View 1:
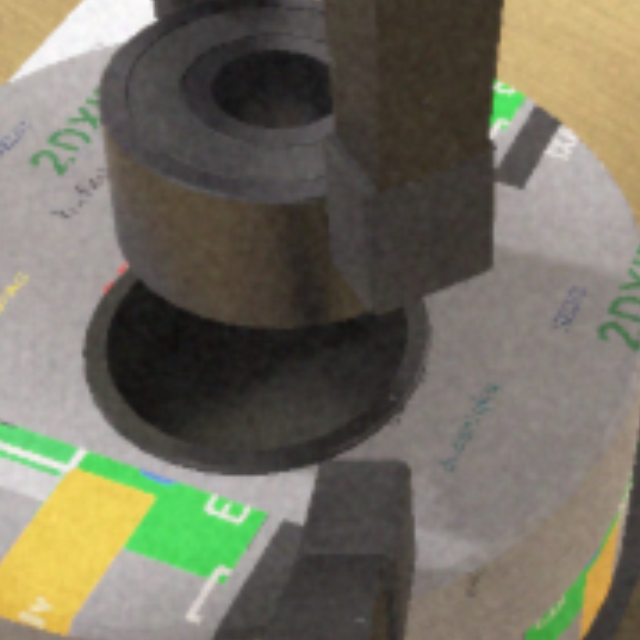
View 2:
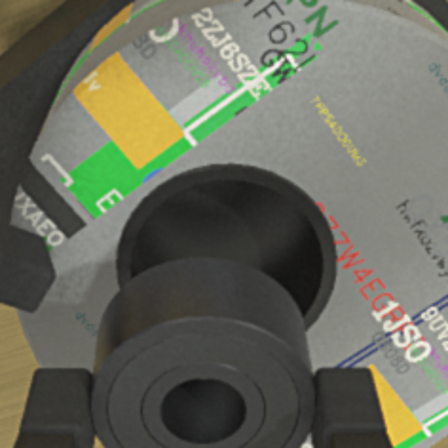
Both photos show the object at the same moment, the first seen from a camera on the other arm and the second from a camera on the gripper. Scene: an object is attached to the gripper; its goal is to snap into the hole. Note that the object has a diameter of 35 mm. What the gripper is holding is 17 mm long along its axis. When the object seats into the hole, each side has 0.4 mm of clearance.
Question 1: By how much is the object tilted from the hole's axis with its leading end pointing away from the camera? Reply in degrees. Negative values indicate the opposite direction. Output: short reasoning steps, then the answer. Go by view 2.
Leading end at (201, 347)
10 mm back along its center line: (202, 385)
If it were straight, that would be at (201, 380)
The difference has a component of 4.3 px further from the camera
At about 5.26 px/mm, that's 4.3 / 5.26 = 0.8 mm
Its back end leans asin(0.8 / 10) = 5° that way, so its leading end points nearer to the camera
Final answer: -5

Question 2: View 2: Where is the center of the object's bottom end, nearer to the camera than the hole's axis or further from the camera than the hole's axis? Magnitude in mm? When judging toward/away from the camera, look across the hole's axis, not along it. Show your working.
View 2: leading end at (201, 347), hole at (227, 270)
View 1: leading end at (281, 214), hole at (258, 333)
Let g be the gap along the axis, d the offset away from view 2's camera, and s the offset to the right in view 2
s ≈ -4.8 mm
In view 2 it looks 12.6 mm out along the axis: 0.46 g + 0.89 d + 0.03 s = 12.6
In view 1 it looks 12.3 mm out along the axis: 0.68 g + 0.25 d + 0.69 s = 12.3
Solving: g = 21.8 mm, d = 3.0 mm
Final answer: Further, 3.0 mm

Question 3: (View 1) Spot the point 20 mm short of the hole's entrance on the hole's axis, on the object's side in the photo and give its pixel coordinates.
(240, 211)

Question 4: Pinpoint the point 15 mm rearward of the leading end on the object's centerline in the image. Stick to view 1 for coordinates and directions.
(278, 101)

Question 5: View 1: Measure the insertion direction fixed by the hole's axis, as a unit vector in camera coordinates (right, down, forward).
[-0.05, 0.66, 0.75]

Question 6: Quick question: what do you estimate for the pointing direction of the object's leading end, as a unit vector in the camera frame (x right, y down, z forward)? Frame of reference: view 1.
[-0.11, 0.69, 0.71]

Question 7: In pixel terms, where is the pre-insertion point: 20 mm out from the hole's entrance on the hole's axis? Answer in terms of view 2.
(229, 325)

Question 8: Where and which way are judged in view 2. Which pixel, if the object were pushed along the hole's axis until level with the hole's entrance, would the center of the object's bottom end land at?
(201, 284)

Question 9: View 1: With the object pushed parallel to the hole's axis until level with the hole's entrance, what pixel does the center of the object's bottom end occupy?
(298, 349)

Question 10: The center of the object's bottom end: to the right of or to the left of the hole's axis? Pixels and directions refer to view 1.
Right

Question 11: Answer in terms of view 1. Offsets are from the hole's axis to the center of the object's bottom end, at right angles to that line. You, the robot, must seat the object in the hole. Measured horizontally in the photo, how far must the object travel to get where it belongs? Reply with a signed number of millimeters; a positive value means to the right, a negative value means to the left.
-4.4 mm

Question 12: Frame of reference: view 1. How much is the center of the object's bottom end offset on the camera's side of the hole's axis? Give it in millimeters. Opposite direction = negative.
3.4

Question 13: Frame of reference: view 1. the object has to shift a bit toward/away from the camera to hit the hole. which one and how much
away, 3.4 mm
